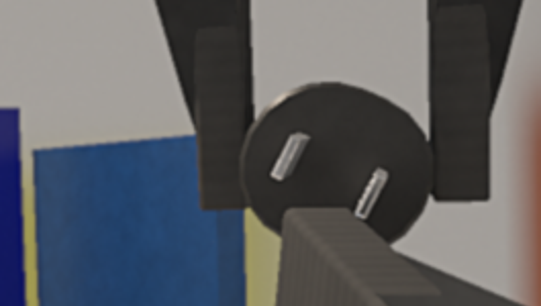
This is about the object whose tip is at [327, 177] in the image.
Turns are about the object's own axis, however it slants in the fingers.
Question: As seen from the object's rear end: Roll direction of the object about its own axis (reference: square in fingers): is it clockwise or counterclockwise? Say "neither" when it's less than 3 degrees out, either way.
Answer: Counterclockwise
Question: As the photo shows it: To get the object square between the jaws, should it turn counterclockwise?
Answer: Yes
